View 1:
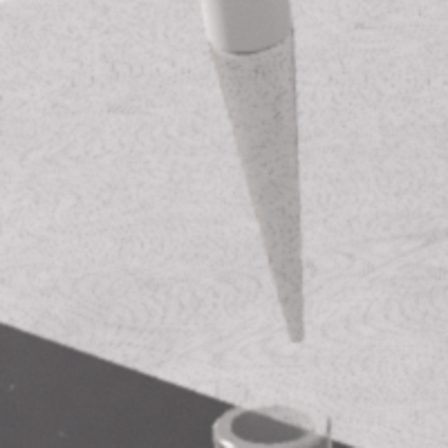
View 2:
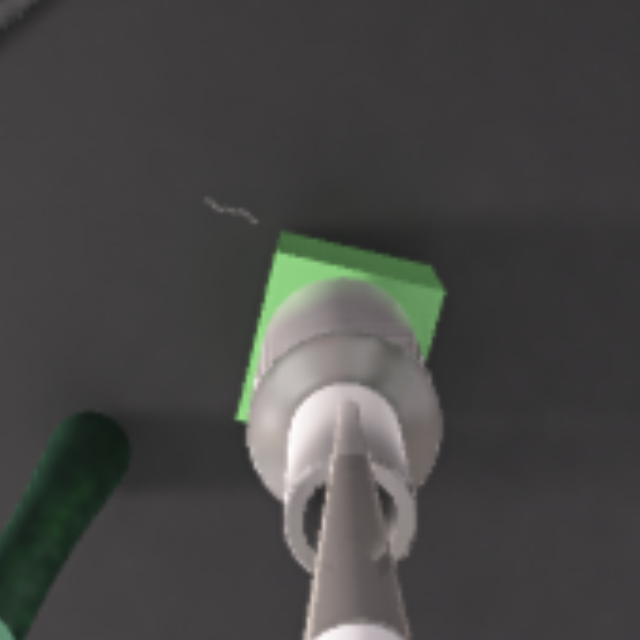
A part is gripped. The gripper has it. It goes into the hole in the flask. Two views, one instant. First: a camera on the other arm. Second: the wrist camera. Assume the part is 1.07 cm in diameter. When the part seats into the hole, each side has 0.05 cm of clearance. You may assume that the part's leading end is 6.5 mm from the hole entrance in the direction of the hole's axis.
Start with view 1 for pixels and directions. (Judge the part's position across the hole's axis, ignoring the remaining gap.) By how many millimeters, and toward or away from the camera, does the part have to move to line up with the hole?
15 mm toward the camera.
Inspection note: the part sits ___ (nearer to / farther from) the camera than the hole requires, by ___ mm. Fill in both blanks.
Farther from, 15 mm
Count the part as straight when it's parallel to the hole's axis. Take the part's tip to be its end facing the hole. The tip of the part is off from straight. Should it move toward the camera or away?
toward
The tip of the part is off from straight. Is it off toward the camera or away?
away
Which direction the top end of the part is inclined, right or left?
It is inclined to the left.
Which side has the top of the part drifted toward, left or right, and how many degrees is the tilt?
Left, 5.0°
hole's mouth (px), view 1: (272, 424)
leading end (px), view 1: (297, 338)
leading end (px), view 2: (348, 407)
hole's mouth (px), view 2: (350, 521)
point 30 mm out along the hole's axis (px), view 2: (354, 589)
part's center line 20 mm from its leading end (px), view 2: (352, 497)
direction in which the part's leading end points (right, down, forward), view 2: [0.07, -0.61, 0.79]
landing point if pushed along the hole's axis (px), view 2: (348, 397)
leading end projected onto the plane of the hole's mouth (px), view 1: (298, 378)
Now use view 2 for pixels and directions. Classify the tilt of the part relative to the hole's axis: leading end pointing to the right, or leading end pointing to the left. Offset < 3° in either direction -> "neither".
neither
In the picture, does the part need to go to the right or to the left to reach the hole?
It needs to go to the right.
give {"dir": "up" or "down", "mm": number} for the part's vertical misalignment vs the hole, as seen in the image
{"dir": "up", "mm": 15}
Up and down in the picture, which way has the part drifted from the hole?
Up
